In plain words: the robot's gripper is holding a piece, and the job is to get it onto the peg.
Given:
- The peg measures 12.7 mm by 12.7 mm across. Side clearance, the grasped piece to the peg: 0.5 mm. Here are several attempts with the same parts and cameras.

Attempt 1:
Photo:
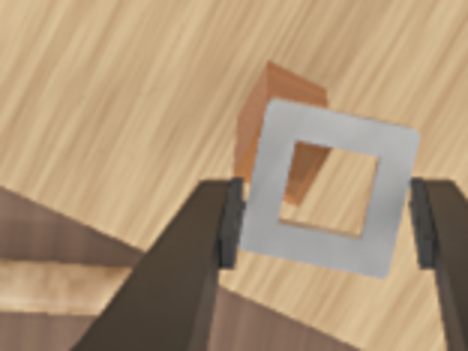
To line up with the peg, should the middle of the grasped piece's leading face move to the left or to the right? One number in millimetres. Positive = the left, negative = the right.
7.1

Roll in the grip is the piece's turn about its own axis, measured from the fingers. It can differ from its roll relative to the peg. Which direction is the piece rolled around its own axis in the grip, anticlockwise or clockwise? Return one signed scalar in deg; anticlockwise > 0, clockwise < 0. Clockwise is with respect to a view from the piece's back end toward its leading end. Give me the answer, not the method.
-12

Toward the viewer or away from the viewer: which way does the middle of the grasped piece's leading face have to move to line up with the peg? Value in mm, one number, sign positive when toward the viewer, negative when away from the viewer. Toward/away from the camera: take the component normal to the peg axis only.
1.7

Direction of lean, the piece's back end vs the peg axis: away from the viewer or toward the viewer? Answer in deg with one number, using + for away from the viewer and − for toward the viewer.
-11

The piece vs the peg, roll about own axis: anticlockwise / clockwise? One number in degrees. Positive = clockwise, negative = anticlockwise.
-15

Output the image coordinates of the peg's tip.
(282, 165)

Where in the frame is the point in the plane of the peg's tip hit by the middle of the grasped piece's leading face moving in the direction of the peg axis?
(326, 172)

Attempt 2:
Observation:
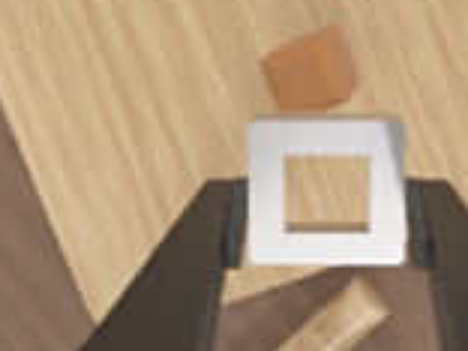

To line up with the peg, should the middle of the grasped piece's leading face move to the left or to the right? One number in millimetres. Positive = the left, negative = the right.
6.0

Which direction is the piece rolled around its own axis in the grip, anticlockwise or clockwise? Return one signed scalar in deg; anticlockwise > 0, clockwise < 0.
0

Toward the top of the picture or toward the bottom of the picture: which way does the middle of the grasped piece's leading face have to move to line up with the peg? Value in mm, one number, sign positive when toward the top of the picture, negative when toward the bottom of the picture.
13.9

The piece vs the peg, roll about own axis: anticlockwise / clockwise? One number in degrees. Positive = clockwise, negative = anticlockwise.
22

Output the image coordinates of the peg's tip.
(302, 82)

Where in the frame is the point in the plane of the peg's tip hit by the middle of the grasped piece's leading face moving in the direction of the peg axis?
(336, 160)

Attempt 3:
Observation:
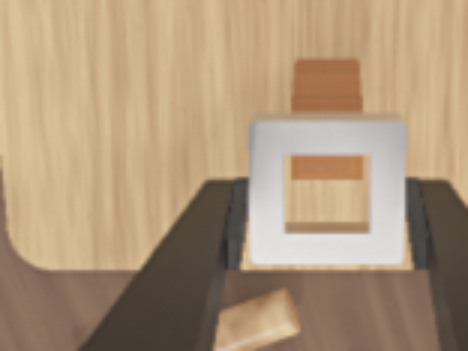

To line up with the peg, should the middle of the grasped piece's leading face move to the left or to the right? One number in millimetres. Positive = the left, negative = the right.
0.0

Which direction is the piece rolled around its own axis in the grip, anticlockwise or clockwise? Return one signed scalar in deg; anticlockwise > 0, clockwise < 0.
0

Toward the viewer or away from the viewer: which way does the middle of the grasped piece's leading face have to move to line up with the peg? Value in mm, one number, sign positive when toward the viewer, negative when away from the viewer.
0.0

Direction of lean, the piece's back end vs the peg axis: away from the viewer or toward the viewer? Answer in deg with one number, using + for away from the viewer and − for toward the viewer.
0

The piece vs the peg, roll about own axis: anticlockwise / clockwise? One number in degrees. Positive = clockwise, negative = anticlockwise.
0

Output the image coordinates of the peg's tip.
(326, 150)

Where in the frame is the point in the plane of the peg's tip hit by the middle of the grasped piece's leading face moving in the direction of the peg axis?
(326, 150)

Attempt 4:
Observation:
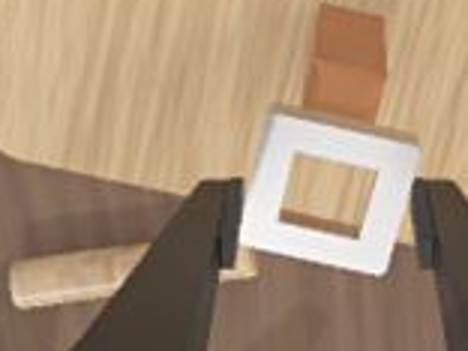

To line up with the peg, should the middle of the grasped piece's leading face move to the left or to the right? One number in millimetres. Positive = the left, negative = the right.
-1.5

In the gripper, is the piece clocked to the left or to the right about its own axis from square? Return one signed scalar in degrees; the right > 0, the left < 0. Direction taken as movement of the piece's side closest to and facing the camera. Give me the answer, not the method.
13

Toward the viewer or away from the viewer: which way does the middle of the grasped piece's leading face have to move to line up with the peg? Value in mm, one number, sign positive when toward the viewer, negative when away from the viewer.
9.5

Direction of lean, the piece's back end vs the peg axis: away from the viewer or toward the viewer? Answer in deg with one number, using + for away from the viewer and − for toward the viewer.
4

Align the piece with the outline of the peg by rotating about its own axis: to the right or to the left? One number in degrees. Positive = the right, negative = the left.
0

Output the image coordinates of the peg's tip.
(341, 106)

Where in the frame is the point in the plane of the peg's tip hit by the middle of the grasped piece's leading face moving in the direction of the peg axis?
(330, 157)

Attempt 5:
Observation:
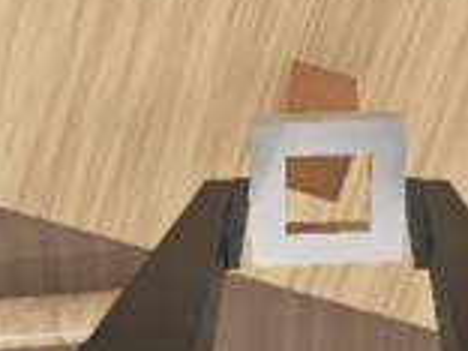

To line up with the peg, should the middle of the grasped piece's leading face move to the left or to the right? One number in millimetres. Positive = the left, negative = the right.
2.2

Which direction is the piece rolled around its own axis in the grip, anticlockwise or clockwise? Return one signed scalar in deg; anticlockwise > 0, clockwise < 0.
0

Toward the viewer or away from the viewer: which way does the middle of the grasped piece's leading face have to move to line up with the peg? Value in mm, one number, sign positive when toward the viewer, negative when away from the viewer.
1.8

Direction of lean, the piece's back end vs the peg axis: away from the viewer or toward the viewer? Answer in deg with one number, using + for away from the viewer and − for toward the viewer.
1

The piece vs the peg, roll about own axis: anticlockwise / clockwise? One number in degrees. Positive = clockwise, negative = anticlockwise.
-18

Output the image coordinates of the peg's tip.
(312, 164)

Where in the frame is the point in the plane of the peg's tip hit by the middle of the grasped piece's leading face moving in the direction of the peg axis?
(325, 174)

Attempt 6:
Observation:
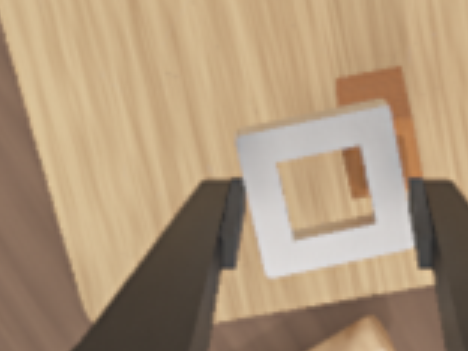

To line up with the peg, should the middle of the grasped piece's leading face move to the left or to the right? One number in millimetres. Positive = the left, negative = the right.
-9.5

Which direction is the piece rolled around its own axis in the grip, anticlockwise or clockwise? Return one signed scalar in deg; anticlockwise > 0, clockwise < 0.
11

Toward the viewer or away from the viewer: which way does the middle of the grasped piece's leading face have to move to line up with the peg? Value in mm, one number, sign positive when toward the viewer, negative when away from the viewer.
0.7

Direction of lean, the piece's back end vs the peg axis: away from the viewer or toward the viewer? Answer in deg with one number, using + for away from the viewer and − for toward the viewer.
-1

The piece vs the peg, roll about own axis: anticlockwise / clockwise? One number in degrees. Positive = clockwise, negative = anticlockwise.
0

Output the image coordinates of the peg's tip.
(382, 162)

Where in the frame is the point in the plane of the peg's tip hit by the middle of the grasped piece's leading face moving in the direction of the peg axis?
(325, 169)

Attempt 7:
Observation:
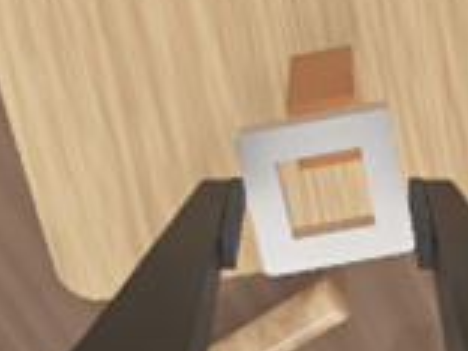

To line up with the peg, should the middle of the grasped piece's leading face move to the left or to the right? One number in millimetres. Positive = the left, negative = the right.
-0.1

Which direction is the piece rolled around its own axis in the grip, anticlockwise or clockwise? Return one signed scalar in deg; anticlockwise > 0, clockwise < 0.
11

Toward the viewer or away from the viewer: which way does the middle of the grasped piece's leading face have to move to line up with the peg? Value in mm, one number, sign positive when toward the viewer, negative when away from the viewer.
0.0

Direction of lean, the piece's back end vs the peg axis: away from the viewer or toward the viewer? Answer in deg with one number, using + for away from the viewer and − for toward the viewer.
0

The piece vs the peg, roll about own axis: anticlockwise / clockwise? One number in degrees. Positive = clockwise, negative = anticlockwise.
0

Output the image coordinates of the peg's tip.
(326, 136)

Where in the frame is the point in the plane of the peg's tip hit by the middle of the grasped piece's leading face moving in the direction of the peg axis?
(326, 137)

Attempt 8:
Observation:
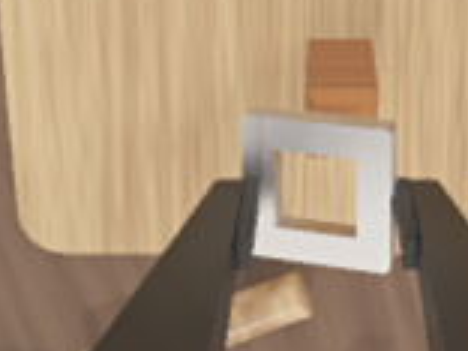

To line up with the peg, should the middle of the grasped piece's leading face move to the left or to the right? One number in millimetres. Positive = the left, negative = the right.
-3.2

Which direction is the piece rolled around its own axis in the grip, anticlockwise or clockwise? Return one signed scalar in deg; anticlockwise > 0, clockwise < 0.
0

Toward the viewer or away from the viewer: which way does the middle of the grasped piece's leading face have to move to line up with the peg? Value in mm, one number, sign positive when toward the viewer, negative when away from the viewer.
4.2

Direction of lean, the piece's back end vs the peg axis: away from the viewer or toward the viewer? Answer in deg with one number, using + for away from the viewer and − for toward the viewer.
2

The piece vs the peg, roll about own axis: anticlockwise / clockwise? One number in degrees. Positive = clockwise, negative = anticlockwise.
0

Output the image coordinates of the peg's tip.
(341, 127)

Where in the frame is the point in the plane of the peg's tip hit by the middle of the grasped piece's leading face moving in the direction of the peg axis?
(323, 151)
